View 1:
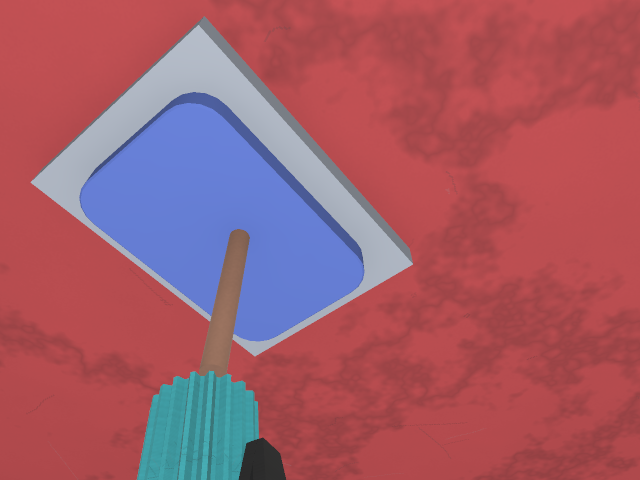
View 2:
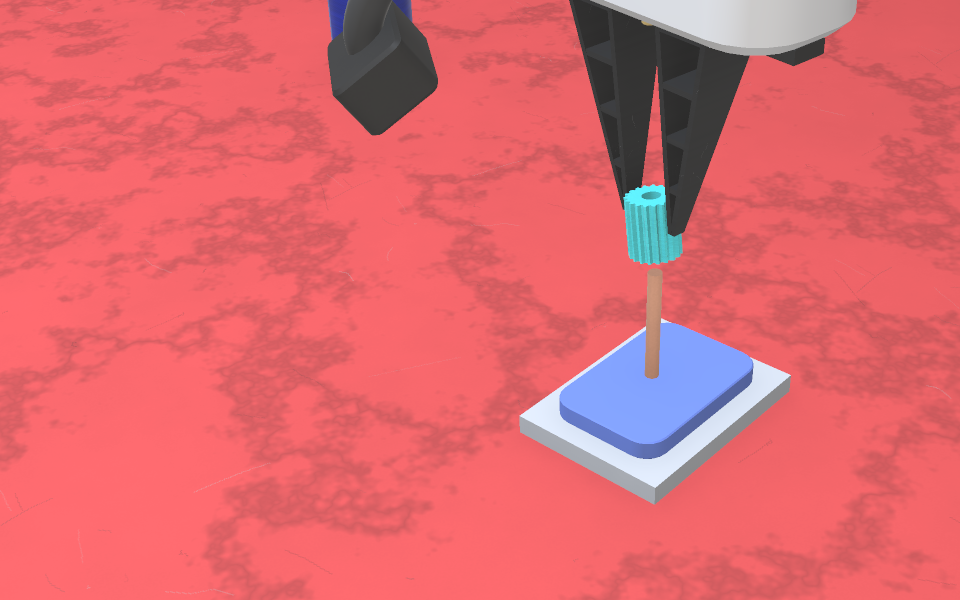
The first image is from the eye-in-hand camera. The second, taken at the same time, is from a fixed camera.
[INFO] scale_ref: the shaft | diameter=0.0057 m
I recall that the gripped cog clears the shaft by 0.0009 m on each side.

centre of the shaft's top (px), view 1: x=212, y=373
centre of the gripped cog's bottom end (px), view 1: x=205, y=408
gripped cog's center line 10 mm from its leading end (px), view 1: x=201, y=452
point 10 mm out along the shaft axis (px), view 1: x=204, y=414
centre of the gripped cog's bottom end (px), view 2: x=655, y=252
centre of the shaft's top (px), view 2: x=655, y=272
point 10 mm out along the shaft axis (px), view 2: x=655, y=250
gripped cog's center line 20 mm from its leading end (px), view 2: x=652, y=204
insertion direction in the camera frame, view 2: [0.04, 0.84, 0.54]
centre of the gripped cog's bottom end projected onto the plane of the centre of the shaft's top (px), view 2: x=654, y=272
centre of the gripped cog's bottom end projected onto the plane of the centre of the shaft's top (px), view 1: x=212, y=373
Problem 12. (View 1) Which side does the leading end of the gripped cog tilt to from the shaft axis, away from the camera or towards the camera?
away
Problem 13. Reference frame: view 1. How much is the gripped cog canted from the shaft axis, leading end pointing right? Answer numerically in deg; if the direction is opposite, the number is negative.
-5
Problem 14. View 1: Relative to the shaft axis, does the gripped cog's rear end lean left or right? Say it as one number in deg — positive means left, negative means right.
-5
